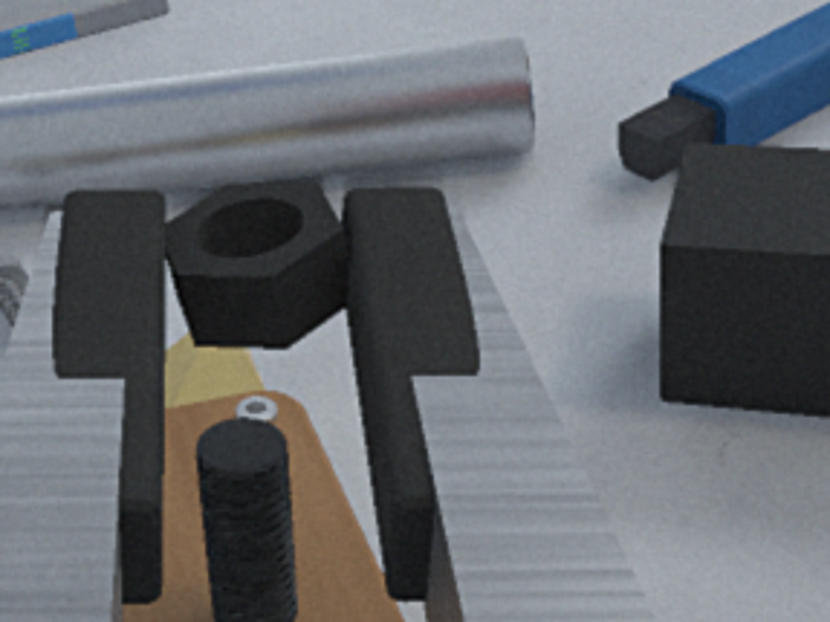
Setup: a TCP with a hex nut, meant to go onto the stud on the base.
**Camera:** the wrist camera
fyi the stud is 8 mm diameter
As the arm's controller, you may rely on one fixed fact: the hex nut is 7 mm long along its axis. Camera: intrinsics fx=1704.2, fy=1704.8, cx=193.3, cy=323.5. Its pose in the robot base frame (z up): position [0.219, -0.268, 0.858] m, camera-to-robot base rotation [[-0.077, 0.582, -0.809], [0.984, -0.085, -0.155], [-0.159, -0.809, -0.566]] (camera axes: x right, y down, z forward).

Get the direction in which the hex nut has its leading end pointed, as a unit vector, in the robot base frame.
[0.01, 0.04, -1.00]
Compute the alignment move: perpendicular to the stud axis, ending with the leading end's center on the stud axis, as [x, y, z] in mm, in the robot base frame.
[-2.8, -3.1, 0.2]
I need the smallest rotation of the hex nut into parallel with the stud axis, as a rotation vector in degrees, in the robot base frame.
[-7, -1, 0]
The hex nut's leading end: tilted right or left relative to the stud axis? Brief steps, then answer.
Leading end at [265, 301]
10 mm back along its center line: [241, 191]
If it were straight, that would be at [257, 189]
The difference has a component of 16.0 px left
At about 13.5 px/mm, that's 16.0 / 13.5 = 1.2 mm
Its tail end leans asin(1.2 / 10) = 7° that way, so its leading end points right
So: right
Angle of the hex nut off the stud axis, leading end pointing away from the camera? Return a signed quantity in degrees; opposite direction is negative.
0
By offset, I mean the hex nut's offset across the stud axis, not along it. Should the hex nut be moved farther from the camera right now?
Yes
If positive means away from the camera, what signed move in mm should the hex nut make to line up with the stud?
+3.0 mm
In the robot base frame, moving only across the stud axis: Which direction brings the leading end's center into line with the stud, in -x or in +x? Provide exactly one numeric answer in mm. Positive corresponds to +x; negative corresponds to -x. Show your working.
Move right ≈ -2.8 mm, along [-0.10, 0.99, -0.08]
Move away from the camera ≈ 3.0 mm, along [-1.00, -0.10, -0.02]
x: -2.8 × -0.1 + 3.0 × -1.0 = -2.7 mm
So: -2.7
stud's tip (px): [241, 443]
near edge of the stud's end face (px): [242, 471]
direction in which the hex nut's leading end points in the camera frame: [0.20, 0.81, 0.55]
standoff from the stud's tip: 16.0 mm
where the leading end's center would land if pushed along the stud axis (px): [276, 463]
